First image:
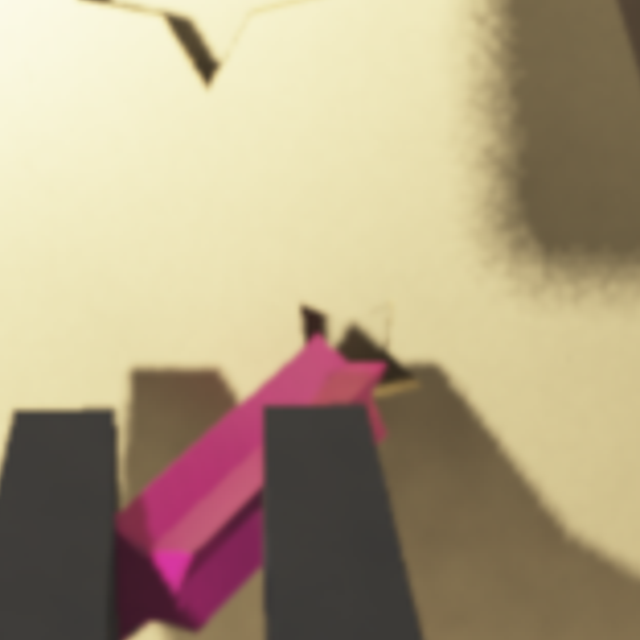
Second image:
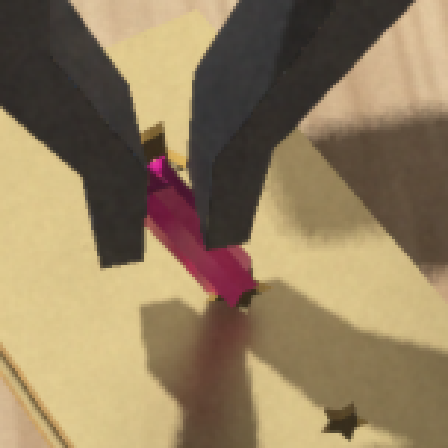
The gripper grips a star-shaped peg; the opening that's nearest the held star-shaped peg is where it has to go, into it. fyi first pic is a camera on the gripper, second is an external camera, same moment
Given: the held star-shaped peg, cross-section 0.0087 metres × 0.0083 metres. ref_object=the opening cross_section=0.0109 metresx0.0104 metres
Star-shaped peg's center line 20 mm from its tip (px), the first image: [230, 497]
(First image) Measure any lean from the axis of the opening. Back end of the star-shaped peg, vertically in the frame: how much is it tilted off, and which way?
7°, down
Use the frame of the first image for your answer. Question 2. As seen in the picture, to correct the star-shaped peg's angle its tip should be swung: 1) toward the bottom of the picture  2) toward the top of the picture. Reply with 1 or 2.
1
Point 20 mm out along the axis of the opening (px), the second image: [233, 201]
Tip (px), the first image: [339, 391]
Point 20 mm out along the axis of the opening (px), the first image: [359, 440]
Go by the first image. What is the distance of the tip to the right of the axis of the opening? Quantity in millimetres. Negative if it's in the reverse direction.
-1
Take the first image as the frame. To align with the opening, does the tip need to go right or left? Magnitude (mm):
1 mm right
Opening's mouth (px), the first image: [346, 364]
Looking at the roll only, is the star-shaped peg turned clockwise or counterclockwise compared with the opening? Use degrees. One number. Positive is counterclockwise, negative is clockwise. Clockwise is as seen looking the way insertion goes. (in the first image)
-18
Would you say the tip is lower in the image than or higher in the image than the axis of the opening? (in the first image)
Lower
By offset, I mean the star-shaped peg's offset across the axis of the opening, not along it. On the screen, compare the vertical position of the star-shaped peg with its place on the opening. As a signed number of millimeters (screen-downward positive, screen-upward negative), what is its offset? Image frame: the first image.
+1 mm
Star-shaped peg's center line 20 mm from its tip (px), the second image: [183, 225]
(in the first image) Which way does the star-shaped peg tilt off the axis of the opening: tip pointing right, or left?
Right
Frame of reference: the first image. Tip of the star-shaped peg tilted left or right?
Right
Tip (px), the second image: [234, 282]
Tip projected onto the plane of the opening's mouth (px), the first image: [338, 382]
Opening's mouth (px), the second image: [237, 286]
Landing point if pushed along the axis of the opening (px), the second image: [235, 293]
